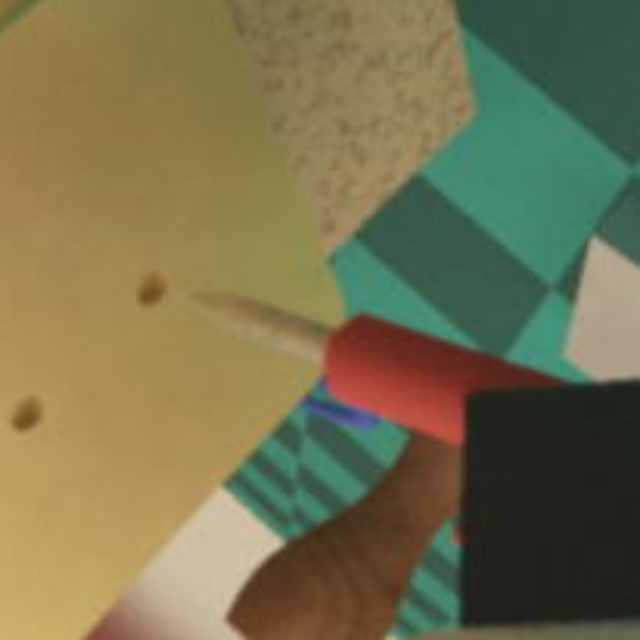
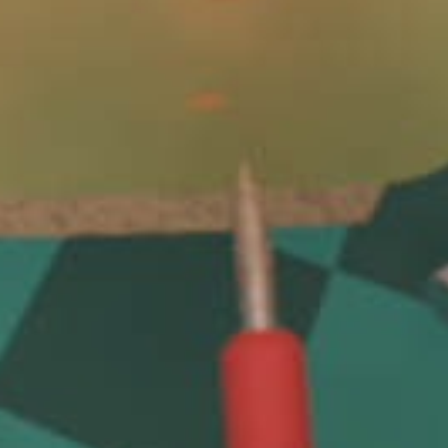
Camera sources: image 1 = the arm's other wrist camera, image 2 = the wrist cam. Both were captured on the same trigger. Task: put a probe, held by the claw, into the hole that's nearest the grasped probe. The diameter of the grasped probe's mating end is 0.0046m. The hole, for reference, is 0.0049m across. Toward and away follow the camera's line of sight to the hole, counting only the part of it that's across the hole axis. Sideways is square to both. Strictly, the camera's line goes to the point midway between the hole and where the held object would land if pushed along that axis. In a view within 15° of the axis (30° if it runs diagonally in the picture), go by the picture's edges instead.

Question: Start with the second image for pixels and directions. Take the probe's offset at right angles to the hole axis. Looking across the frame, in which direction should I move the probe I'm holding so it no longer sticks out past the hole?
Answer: To the left.
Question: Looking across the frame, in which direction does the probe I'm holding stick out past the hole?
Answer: To the right.
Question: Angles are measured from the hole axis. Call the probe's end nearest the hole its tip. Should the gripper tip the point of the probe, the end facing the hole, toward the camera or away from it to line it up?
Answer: Away from it
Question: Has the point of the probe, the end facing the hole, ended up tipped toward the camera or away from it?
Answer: Toward the camera
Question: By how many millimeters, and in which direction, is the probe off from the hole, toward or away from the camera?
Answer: 2 mm away from the camera
